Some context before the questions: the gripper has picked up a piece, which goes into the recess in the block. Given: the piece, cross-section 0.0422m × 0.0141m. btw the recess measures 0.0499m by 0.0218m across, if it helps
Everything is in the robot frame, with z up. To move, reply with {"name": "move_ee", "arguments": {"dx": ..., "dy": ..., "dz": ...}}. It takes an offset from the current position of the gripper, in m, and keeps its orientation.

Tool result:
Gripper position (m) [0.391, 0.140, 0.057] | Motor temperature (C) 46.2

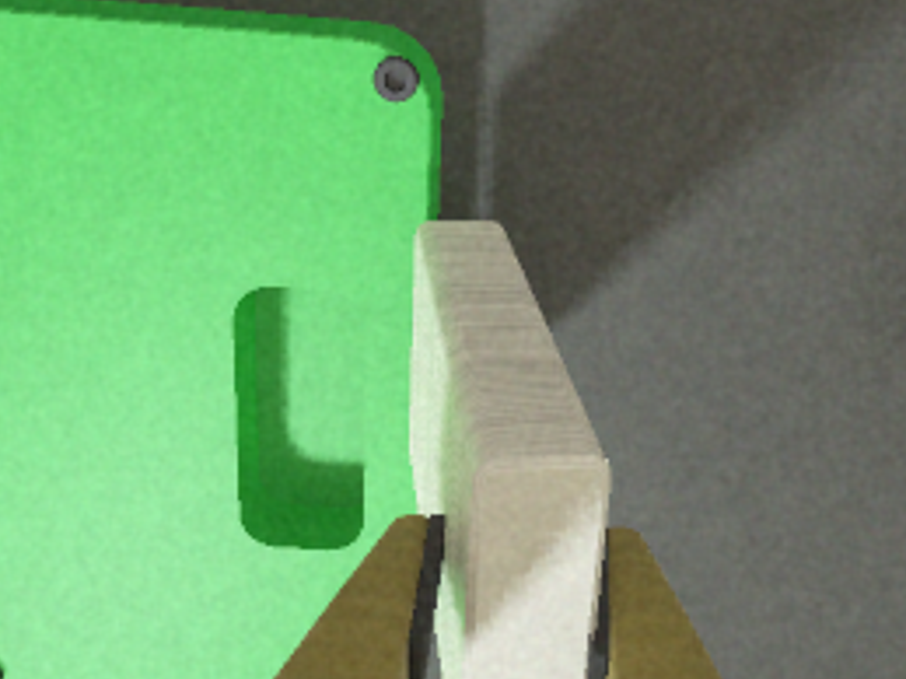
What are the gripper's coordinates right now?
[0.391, 0.140, 0.057]
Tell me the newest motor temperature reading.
46.2 C
